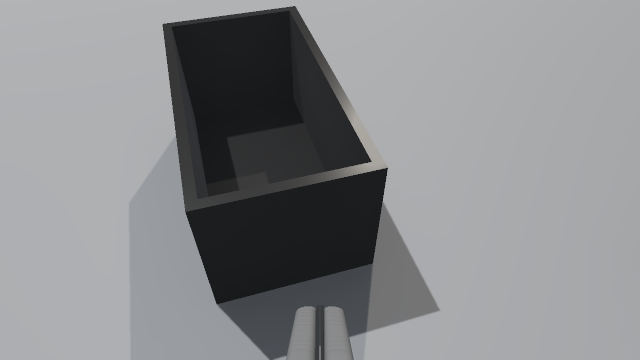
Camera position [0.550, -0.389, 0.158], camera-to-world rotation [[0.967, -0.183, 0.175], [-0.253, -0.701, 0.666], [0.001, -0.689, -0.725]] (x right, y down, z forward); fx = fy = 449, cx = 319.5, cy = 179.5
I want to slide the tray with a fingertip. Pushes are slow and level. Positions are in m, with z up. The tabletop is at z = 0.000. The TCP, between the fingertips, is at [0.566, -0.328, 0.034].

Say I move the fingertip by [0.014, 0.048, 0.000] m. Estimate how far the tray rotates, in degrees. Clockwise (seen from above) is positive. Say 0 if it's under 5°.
-6
